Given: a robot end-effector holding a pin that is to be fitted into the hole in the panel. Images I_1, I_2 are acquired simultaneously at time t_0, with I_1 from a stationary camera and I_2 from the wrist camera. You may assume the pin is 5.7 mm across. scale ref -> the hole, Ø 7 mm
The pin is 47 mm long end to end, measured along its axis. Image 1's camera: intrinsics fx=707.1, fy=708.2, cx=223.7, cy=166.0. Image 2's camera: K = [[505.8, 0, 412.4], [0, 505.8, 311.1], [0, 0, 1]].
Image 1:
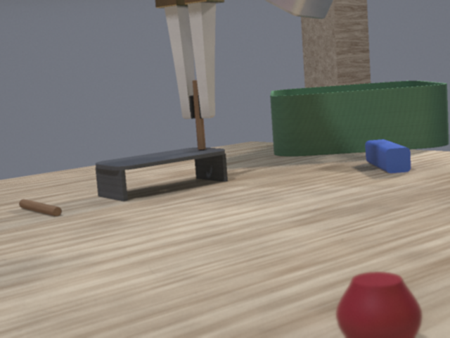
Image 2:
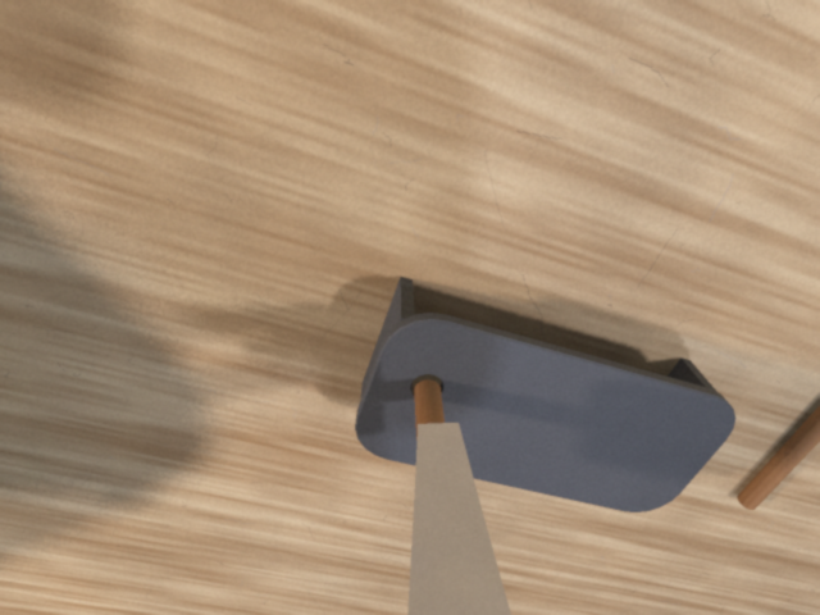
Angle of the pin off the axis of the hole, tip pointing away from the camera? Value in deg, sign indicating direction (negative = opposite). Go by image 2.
0
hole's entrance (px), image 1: (201, 150)
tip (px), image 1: (201, 149)
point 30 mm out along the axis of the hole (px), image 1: (198, 106)
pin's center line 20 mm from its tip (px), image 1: (199, 120)
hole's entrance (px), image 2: (427, 387)
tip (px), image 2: (427, 389)
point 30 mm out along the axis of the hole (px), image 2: (437, 503)
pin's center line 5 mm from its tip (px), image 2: (428, 404)
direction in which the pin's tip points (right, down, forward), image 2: [-0.03, -0.50, 0.86]
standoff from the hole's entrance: 0.6 mm
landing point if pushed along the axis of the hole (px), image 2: (427, 387)
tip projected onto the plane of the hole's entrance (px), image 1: (201, 150)
